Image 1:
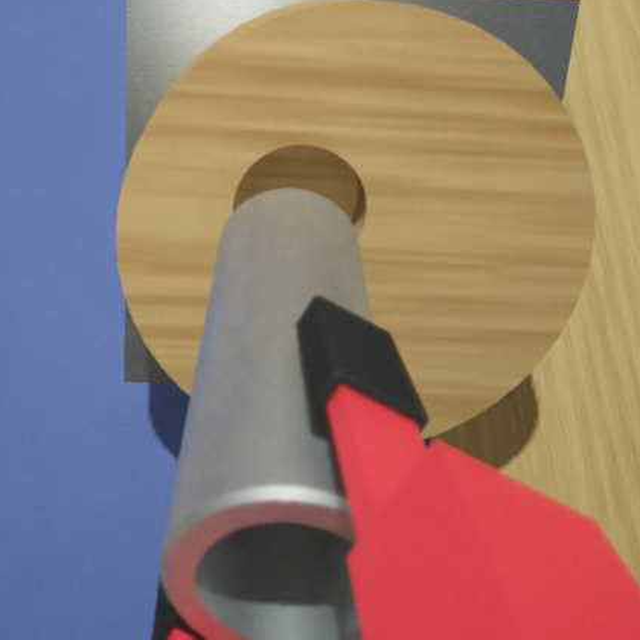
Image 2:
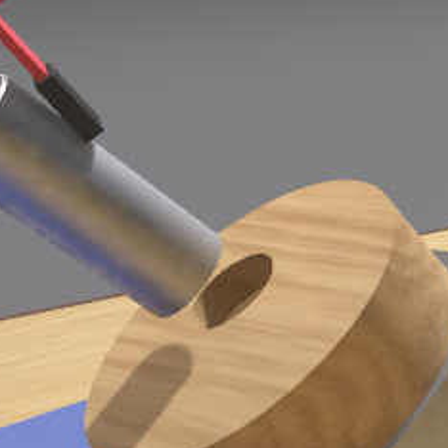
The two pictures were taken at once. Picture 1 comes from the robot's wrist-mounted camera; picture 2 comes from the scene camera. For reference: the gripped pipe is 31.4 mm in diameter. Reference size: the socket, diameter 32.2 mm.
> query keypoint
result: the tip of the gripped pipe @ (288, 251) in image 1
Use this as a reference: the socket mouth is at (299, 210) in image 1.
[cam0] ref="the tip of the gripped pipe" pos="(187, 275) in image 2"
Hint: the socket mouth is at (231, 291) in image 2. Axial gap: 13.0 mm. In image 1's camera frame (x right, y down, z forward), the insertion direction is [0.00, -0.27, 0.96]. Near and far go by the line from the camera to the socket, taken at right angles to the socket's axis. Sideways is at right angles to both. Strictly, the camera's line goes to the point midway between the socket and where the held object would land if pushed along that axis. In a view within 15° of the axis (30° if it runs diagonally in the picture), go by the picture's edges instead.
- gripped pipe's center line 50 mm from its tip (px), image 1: (287, 409)
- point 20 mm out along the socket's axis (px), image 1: (308, 238)
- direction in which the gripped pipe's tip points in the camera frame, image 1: [0.08, -0.42, 0.91]
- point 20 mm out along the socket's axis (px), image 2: (189, 247)
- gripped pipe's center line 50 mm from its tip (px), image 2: (55, 179)
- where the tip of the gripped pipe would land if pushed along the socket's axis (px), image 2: (214, 304)
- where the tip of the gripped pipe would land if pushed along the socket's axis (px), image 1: (284, 231)

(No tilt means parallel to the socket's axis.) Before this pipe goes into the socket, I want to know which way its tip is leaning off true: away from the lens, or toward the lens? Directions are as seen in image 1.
Toward the lens

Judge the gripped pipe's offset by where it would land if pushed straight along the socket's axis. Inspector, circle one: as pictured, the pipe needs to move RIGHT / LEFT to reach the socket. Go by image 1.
Right

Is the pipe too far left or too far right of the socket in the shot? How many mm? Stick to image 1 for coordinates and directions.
Left, 4.9 mm

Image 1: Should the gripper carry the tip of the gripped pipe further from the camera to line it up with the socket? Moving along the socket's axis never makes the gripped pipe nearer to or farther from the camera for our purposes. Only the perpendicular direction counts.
no

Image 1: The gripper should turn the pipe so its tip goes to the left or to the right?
So the tip goes to the left.

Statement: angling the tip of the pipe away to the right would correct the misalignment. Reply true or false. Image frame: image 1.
false
